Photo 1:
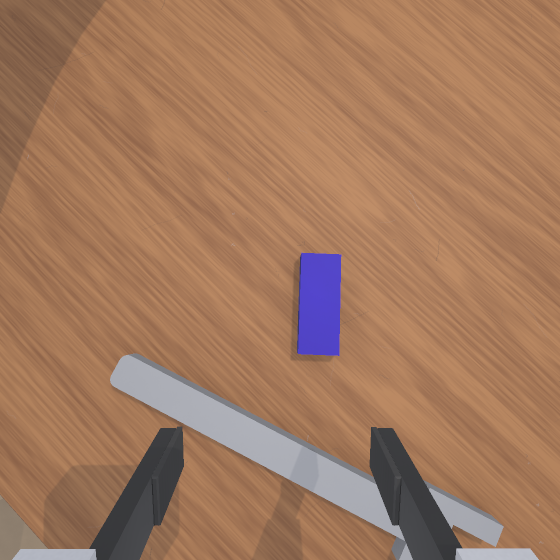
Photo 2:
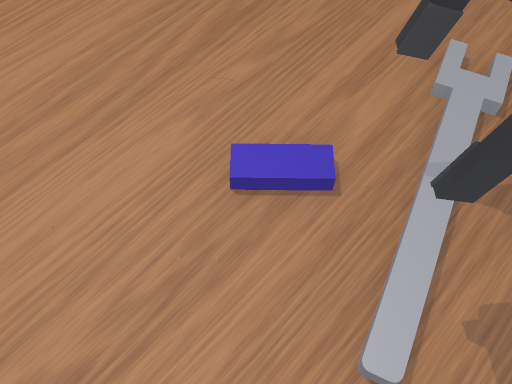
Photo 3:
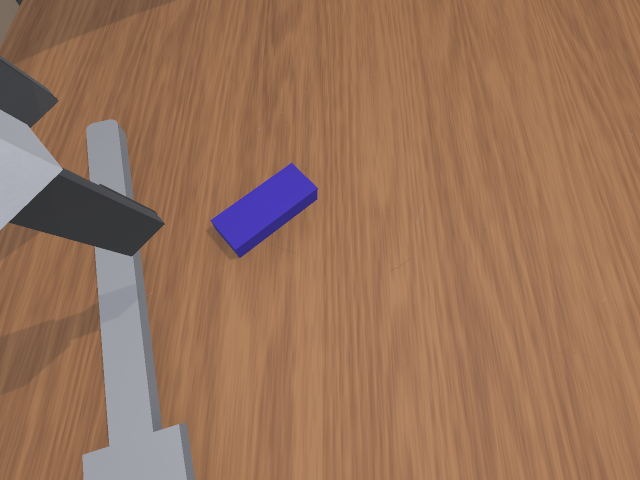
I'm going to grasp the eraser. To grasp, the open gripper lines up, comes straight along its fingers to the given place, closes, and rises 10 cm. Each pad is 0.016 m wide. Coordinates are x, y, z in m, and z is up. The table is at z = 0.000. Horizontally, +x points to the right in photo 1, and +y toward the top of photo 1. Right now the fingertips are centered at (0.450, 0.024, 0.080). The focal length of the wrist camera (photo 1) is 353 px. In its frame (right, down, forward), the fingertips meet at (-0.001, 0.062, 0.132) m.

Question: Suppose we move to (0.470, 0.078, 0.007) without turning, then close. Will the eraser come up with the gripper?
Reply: Yes

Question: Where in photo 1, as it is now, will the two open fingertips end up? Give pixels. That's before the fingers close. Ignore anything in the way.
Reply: (251, 309) and (367, 309)
